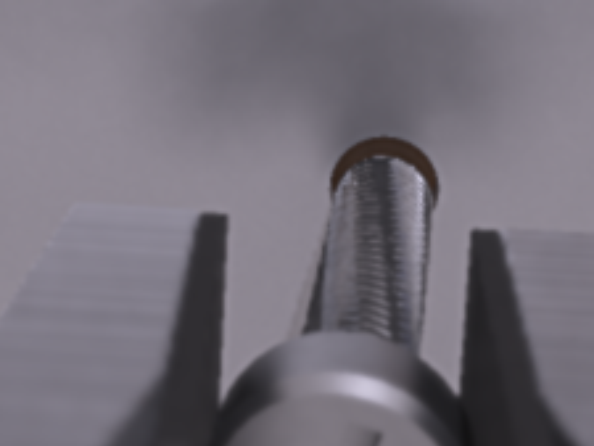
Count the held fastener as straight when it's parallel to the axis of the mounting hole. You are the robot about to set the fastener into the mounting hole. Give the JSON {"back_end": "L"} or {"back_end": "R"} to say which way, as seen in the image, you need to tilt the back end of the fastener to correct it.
{"back_end": "R"}
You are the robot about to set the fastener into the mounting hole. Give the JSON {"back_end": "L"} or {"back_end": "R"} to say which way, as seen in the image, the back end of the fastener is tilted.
{"back_end": "L"}
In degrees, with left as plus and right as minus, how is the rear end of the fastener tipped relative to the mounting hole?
+5°
